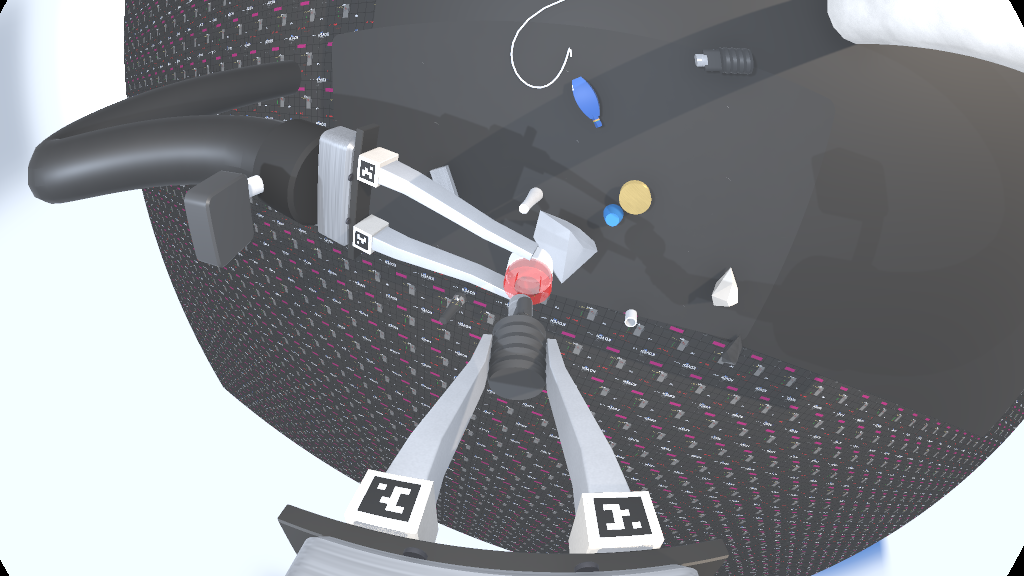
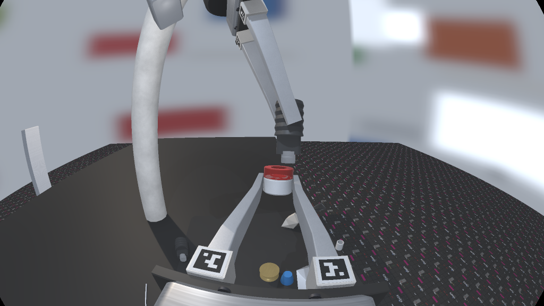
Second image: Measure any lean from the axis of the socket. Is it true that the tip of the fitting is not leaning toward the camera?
No
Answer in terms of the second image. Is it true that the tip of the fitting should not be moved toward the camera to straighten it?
Yes
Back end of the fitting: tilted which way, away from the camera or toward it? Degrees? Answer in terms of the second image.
Away from the camera, 4°
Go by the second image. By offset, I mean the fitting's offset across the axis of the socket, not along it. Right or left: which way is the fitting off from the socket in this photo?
It's off to the right.
